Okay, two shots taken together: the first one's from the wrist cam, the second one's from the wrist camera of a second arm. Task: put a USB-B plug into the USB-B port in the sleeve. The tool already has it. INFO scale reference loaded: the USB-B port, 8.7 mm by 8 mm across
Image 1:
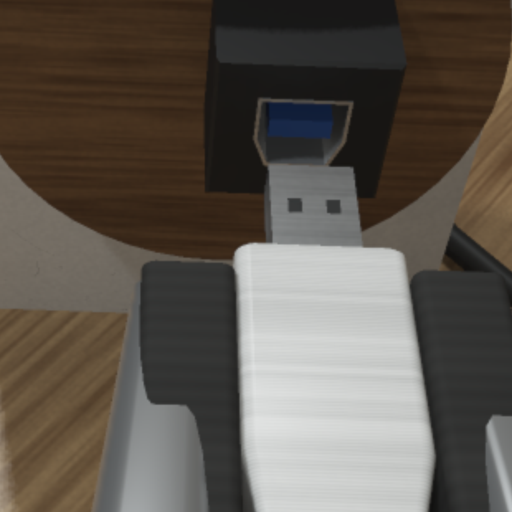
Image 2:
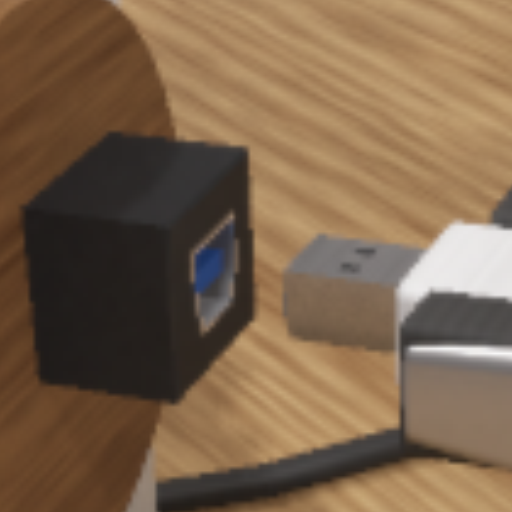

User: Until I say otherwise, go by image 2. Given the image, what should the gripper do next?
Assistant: It's lined up and straight, so slide it straight in.
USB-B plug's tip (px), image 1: (305, 192)
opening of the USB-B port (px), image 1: (300, 134)
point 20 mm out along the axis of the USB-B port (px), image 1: (313, 279)
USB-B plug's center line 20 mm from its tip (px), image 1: (319, 352)
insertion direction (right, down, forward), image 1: [0.02, -0.77, 0.64]
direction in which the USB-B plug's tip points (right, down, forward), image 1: [0.02, -0.77, 0.64]
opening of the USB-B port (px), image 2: (215, 275)
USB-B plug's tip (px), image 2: (299, 288)
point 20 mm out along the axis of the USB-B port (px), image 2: (421, 303)
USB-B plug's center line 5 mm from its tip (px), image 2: (350, 296)
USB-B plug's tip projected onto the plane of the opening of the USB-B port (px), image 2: (215, 277)
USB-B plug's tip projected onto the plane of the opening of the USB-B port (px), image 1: (300, 135)

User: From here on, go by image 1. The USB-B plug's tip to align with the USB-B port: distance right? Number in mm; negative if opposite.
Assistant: 0

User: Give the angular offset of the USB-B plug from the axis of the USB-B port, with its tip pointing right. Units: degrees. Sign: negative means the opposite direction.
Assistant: 0
